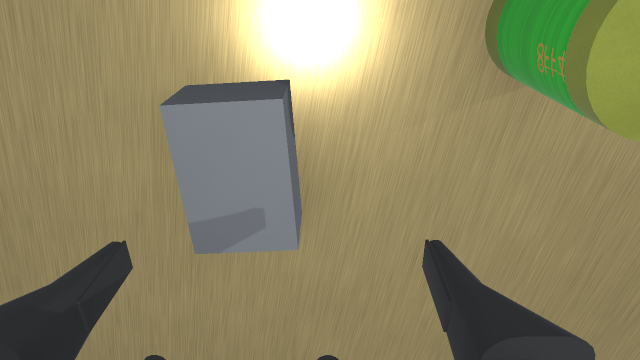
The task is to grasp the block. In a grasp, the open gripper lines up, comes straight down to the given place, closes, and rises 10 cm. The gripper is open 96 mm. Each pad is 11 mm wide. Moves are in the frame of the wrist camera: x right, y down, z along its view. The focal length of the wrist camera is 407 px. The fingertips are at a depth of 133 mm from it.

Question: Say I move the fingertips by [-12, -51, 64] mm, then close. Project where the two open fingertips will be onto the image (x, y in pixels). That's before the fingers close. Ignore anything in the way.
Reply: [166, 124] and [364, 122]

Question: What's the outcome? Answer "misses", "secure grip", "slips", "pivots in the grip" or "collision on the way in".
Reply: secure grip

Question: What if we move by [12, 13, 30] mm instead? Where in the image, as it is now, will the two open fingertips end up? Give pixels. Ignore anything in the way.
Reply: [195, 272] and [435, 271]

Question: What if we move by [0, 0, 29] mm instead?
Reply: [164, 240] and [404, 239]

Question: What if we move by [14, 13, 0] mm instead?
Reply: [171, 292] and [465, 291]
